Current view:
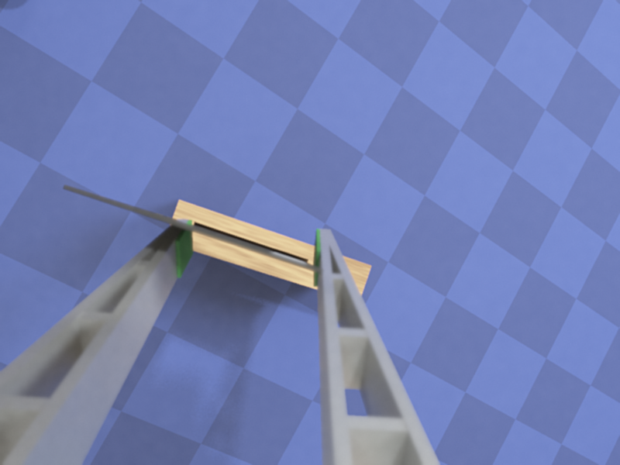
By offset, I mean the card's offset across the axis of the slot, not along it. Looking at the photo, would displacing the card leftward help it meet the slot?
No
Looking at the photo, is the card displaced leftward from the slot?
Yes
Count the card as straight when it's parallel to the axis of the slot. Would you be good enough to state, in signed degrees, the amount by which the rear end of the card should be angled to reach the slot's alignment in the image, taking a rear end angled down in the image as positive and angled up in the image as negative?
+7°
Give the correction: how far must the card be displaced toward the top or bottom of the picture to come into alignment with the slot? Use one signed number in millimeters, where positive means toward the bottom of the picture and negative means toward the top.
+3.4 mm
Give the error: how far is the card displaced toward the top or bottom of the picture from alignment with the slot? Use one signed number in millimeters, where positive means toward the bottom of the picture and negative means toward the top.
-3.4 mm
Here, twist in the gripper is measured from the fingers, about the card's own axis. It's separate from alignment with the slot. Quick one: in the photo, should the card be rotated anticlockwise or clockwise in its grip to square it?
It should be rotated anticlockwise in its grip.
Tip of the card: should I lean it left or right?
Left.
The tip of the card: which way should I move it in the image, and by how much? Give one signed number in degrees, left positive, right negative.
14°
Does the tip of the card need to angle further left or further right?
Further left
